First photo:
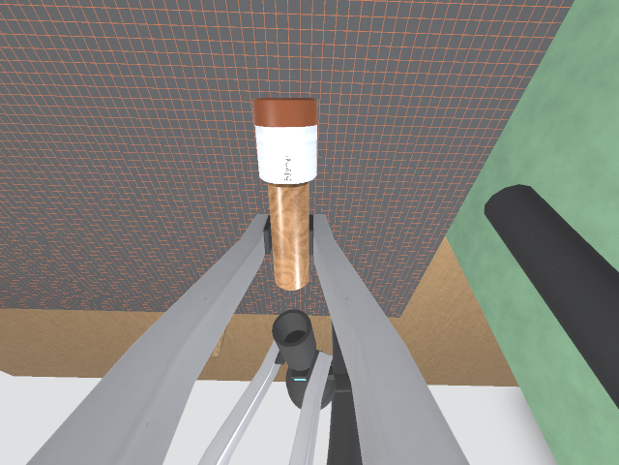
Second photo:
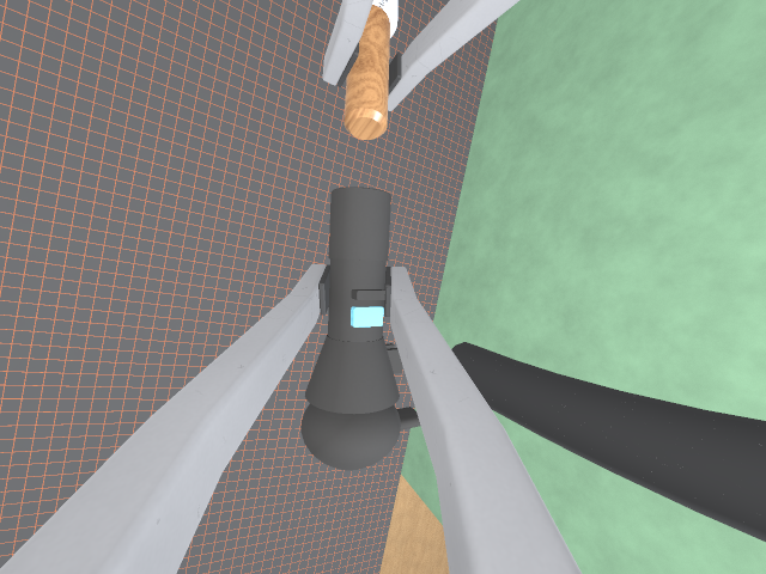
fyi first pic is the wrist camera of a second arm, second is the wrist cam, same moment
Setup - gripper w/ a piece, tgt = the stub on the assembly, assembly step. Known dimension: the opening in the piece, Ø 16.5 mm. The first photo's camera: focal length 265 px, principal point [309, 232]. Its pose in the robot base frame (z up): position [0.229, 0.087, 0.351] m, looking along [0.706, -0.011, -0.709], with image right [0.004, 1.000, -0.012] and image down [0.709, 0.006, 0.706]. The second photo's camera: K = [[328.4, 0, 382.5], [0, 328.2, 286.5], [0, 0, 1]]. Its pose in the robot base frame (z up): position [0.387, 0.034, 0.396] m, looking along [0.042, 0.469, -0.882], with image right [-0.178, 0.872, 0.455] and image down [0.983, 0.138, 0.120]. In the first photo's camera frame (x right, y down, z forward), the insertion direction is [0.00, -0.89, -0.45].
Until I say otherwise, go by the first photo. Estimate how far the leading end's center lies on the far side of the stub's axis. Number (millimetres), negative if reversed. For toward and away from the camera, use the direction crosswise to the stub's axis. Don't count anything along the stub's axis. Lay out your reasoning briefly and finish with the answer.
The first photo: leading end at [291, 327], stub at [292, 282]
The second photo: leading end at [361, 193], stub at [365, 129]
Let g be the gap along the axis, d the offset away from the first photo's camera, and s the offset to the right in the first photo
s ≈ -1.2 mm
In the first photo it looks 22.8 mm out along the axis: 0.79 g - 0.61 d = 22.8
In the second photo it looks 20.3 mm out along the axis: 0.78 g + 0.55 d + 0.32 s = 20.3
Solving: g = 27.6 mm, d = -1.6 mm
So: -1.6
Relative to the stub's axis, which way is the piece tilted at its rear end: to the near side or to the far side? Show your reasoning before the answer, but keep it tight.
Leading end at [291, 327]
50 mm back along its center line: [305, 365]
If it were straight, that would be at [294, 387]
The difference has a component of 19.2 px to the far side
At about 1.49 px/mm, that's 19.2 / 1.49 = 12.9 mm
Its rear end leans asin(12.9 / 50) = 15° that way, so its leading end points to the near side
So: Far side
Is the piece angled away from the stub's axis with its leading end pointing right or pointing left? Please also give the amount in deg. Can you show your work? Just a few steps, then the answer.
Leading end at [291, 327]
50 mm back along its center line: [305, 365]
If it were straight, that would be at [294, 387]
The difference has a component of 12.4 px right
At about 1.6 px/mm, that's 12.4 / 1.6 = 7.8 mm
Its rear end leans asin(7.8 / 50) = 9° that way, so its leading end points left
So: 9° left
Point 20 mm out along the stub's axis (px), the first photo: [293, 314]
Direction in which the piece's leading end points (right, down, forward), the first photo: [-0.13, -0.73, -0.67]
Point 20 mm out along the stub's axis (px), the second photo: [363, 177]
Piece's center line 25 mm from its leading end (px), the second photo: [358, 265]
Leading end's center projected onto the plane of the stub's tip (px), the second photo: [364, 125]
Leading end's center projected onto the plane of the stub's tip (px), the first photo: [289, 284]
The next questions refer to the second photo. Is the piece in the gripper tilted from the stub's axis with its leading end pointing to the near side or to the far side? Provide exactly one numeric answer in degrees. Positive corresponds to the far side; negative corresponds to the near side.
-17
